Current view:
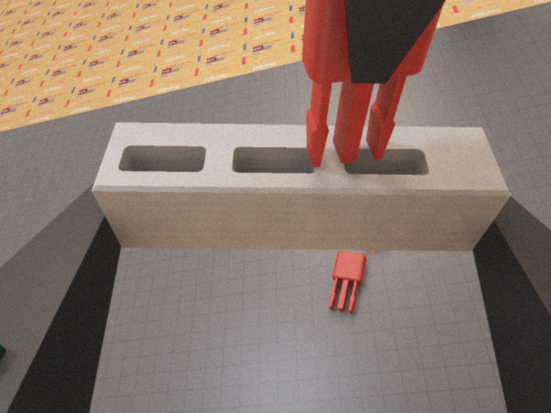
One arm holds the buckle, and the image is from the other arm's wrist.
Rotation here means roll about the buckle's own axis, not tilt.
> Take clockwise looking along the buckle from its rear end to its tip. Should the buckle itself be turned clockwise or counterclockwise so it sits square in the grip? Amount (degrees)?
Clockwise, 10°

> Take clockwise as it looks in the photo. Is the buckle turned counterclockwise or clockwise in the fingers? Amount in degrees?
Counterclockwise, 10°
